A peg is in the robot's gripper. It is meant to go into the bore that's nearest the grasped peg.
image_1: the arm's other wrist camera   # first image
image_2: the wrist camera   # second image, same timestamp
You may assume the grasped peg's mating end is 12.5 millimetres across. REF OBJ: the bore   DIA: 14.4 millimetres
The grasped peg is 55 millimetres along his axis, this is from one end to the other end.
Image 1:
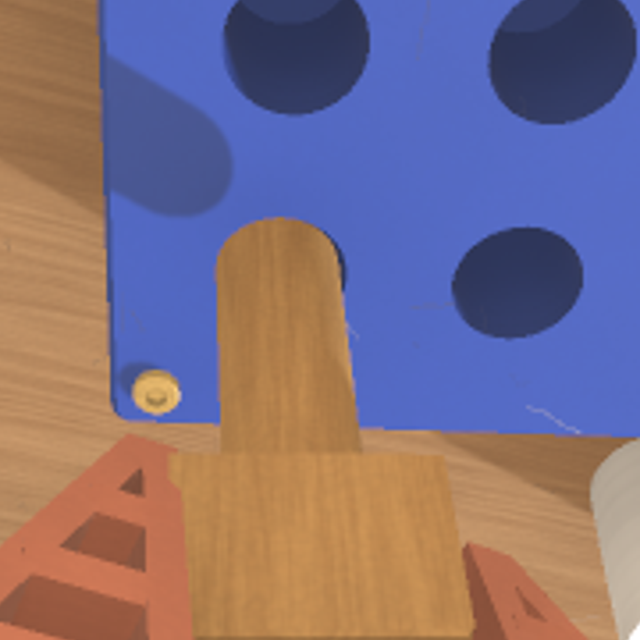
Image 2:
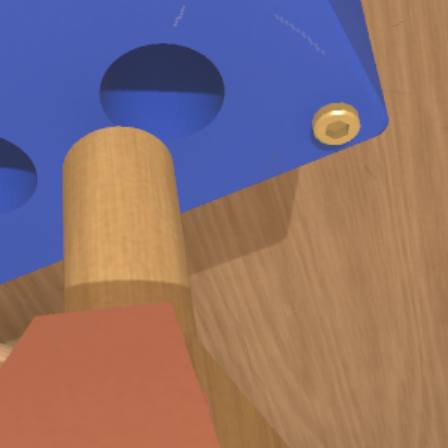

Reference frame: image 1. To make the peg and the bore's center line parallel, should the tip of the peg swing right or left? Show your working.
Tip at (276, 268)
30 mm back along its center line: (293, 480)
If it were straight, that would be at (282, 455)
The difference has a component of 10.5 px right
At about 11.52 px/mm, that's 10.5 / 11.52 = 0.9 mm
Its tail end leans asin(0.9 / 30) = 2° that way, so its tip points left
Final answer: right
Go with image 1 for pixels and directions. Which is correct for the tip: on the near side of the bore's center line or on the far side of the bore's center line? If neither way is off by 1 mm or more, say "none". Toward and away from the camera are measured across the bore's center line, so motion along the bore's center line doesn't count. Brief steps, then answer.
Image 1: tip at (276, 268), bore at (281, 276)
Image 2: tip at (118, 171), bore at (162, 94)
Let g be the gap along the axis, d the offset away from image 1's camera, and s the offset to the right in image 1
s ≈ -0.4 mm
In image 1 it looks -0.8 mm out along the axis: 0.53 g + 0.85 d = -0.8
In image 2 it looks 8.4 mm out along the axis: 0.64 g - 0.42 d - 0.65 s = 8.4
Solving: g = 8.6 mm, d = -6.3 mm
Final answer: near side
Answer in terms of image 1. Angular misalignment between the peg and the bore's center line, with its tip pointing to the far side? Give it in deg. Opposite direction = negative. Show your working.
If it were straight, the peg would be seen about 32° from end-on
It's seen about 38° from end-on
Its tail end leans 38 - 32 = 6° to the far side, so its tip points to the near side
Final answer: -6
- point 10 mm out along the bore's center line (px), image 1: (282, 328)
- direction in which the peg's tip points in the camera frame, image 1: [-0.03, -0.74, 0.67]
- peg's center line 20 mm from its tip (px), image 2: (128, 300)
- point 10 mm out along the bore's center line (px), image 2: (163, 154)
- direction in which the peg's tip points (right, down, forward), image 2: [-0.07, -0.70, 0.71]
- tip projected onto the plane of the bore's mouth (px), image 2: (119, 120)
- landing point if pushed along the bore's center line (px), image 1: (275, 225)
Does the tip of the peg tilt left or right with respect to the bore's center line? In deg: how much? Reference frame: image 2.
left, 4°
